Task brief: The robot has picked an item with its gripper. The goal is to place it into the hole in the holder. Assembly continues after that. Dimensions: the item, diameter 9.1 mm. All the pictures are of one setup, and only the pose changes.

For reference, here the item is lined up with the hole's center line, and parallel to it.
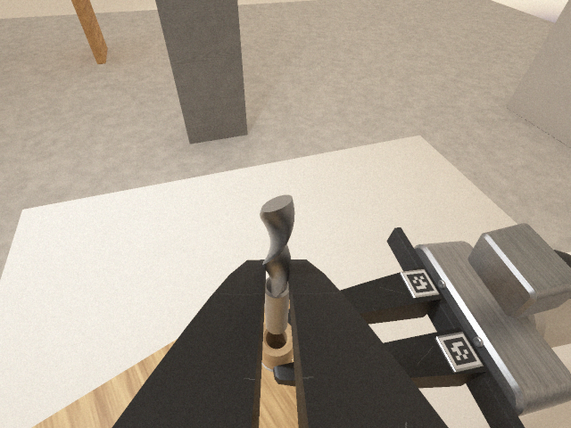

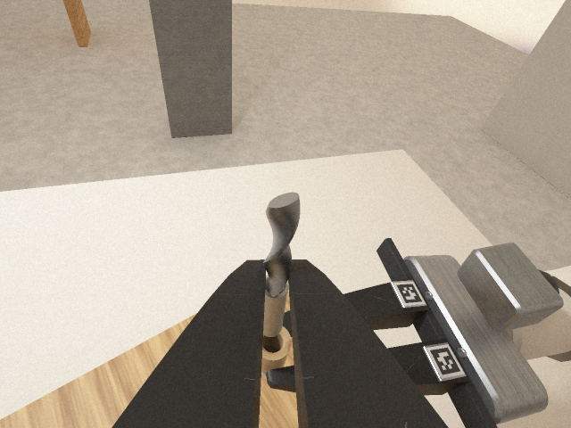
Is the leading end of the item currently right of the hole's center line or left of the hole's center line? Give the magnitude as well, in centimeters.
0.22 cm left
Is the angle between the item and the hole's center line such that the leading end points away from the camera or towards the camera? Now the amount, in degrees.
1° towards
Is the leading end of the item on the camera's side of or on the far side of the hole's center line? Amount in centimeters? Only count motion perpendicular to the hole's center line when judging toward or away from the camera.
0.05 cm to the camera's side
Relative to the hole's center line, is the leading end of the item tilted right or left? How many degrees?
3° right
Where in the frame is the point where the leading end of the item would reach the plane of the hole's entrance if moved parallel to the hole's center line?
(267, 340)
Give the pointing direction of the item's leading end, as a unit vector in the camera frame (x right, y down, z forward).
[-0.08, 0.70, 0.71]

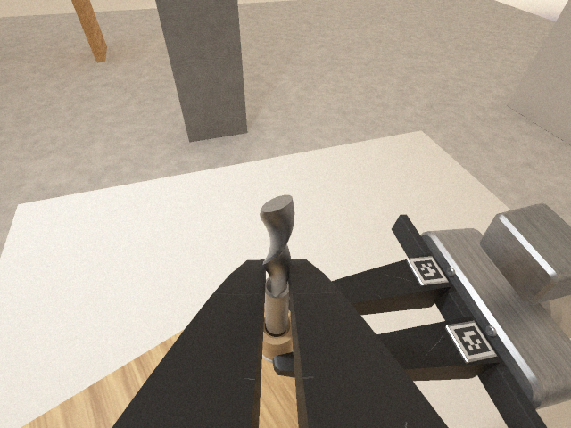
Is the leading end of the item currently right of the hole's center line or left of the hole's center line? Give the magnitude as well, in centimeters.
0.02 cm right
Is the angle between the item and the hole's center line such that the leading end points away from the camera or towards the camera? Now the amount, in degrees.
0°
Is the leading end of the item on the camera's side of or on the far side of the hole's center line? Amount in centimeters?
0.01 cm to the camera's side
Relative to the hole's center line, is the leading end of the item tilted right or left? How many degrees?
0°
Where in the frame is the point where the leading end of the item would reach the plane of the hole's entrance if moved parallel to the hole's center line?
(276, 324)
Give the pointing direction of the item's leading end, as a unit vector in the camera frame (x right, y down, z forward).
[-0.03, 0.68, 0.73]

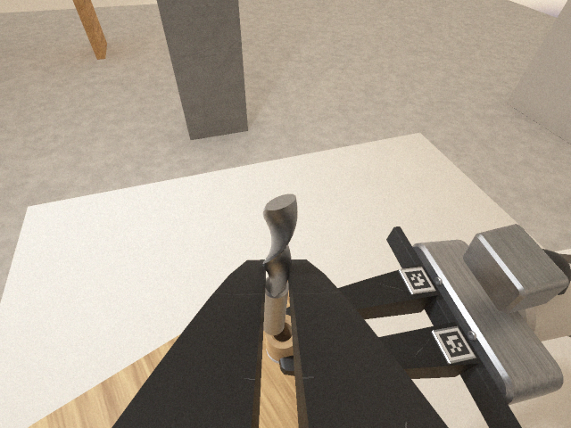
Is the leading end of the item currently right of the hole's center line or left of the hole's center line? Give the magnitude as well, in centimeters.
0.42 cm left
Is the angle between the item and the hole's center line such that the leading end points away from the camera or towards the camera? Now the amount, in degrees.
2° towards
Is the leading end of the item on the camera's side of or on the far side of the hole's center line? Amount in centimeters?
0.61 cm to the camera's side
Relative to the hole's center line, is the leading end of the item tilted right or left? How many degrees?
2° left
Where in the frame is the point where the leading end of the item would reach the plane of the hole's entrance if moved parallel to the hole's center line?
(273, 343)
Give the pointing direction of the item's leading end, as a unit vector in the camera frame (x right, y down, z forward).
[-0.06, 0.69, 0.72]

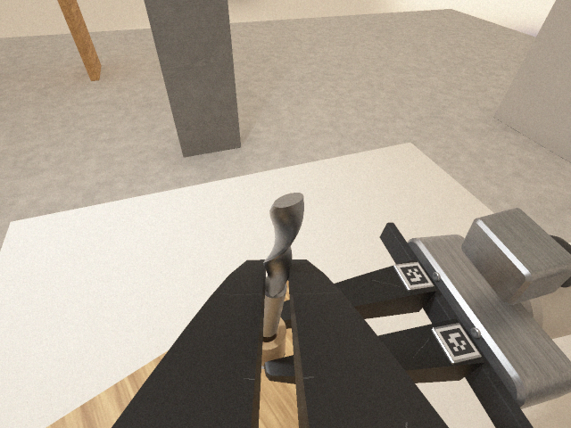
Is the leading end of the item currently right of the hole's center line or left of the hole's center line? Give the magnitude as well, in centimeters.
0.00 cm
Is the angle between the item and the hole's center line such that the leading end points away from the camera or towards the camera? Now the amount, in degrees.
1° away
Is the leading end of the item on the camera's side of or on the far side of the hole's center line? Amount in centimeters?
0.15 cm to the camera's side
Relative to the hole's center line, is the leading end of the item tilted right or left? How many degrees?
6° left
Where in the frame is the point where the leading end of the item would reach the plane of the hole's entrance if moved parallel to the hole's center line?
(267, 333)
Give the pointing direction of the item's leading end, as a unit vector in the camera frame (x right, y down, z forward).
[-0.12, 0.70, 0.70]
